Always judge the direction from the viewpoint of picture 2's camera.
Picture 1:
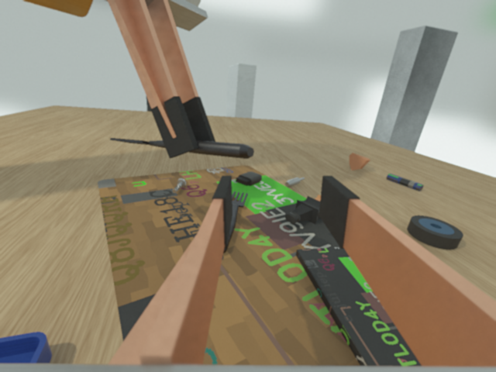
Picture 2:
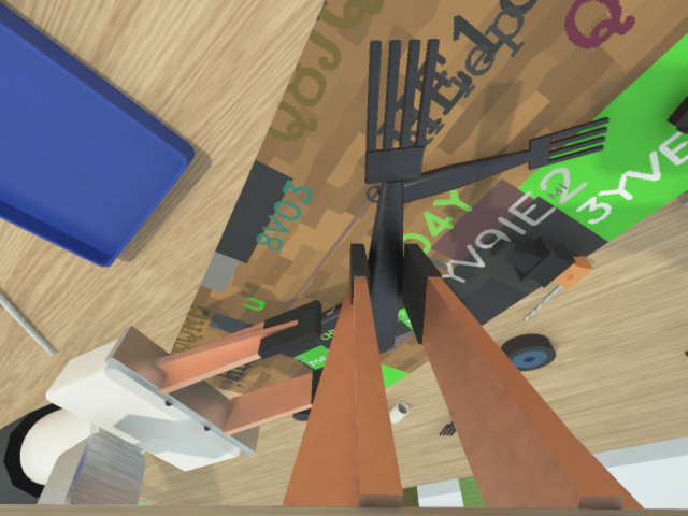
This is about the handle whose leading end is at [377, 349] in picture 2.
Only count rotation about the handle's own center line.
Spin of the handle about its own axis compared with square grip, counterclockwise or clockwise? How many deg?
Counterclockwise, 16°
